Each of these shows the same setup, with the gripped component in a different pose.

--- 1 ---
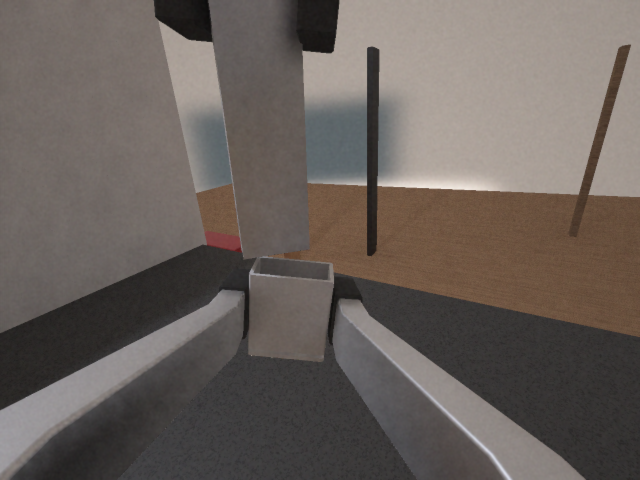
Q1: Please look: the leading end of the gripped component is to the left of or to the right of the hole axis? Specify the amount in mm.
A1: 6.9 mm left
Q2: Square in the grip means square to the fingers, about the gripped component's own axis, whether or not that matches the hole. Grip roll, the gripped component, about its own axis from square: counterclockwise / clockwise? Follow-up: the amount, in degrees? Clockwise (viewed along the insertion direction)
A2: 19 degrees counterclockwise
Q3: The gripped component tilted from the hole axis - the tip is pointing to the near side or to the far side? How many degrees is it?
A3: 2 degrees to the far side
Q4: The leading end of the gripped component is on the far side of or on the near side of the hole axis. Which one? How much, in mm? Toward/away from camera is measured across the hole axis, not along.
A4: 5.3 mm to the far side
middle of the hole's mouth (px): [293, 268]

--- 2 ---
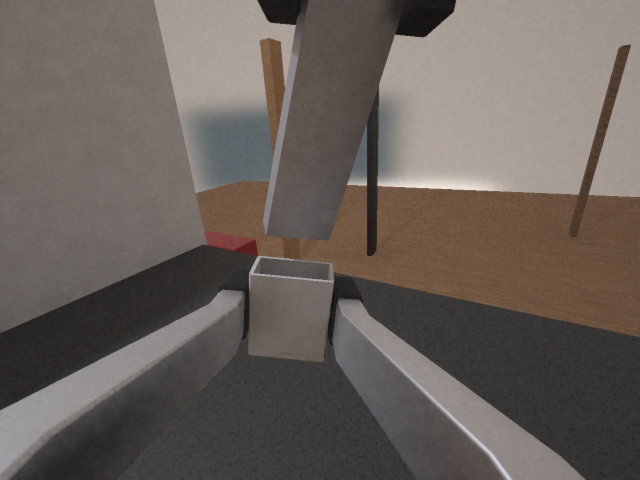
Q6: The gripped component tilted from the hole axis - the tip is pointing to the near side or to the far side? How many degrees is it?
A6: 11 degrees to the far side
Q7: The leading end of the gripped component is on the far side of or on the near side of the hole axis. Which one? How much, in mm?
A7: 8.1 mm to the far side
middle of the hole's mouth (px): [293, 268]

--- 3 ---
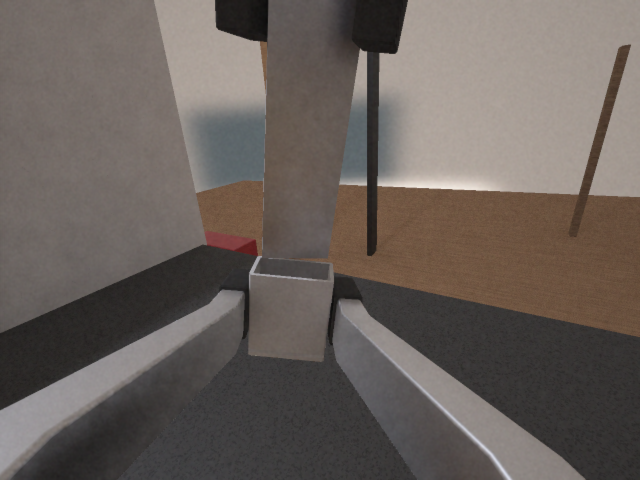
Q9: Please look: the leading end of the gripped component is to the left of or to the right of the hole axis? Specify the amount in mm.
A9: 0.2 mm left
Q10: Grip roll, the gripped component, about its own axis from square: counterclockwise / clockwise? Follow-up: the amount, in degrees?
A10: 24 degrees counterclockwise
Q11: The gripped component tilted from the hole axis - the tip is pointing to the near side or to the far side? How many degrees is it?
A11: 7 degrees to the far side
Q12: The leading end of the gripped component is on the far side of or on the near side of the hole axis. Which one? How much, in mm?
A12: 5.6 mm to the far side
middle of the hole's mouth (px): [293, 268]

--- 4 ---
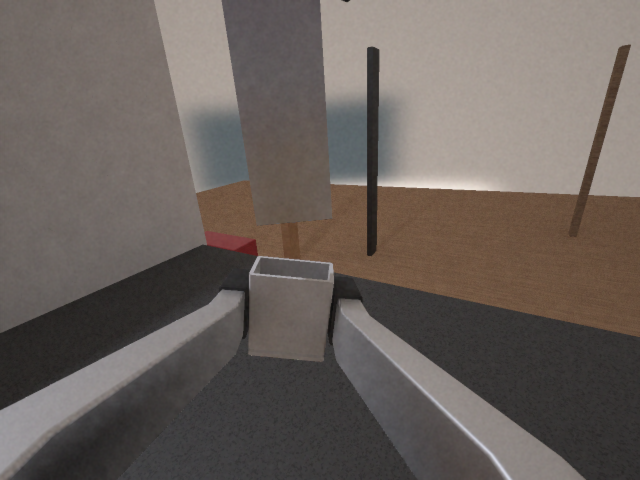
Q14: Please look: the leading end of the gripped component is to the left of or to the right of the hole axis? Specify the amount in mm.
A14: 0.9 mm left
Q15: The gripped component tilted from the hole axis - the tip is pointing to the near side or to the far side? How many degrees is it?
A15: 0 degrees
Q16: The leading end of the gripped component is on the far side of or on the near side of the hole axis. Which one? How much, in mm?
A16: 2.4 mm to the near side
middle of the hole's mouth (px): [293, 268]

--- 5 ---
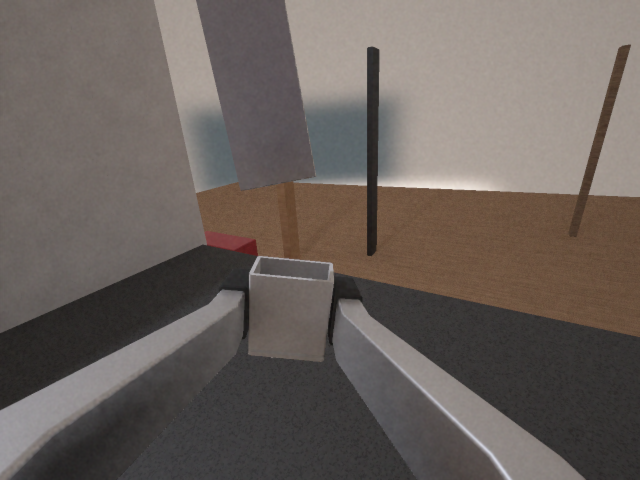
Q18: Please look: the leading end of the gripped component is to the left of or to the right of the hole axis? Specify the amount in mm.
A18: 6.1 mm left
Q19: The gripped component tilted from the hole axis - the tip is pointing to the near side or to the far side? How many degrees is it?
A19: 11 degrees to the near side
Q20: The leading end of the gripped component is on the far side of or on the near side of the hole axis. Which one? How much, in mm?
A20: 0.8 mm to the far side
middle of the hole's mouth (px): [293, 268]

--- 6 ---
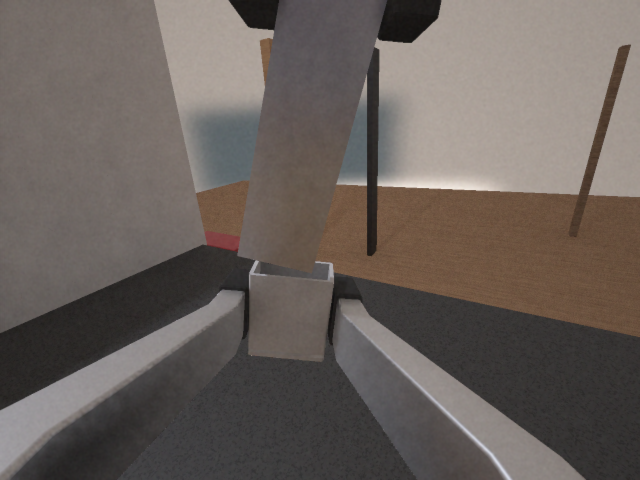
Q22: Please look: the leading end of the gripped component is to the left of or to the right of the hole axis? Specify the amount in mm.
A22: 5.6 mm left
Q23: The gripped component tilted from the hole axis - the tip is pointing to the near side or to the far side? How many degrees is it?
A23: 1 degree to the far side
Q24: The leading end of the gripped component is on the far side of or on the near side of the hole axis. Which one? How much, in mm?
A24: 7.2 mm to the near side
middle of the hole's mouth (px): [293, 268]
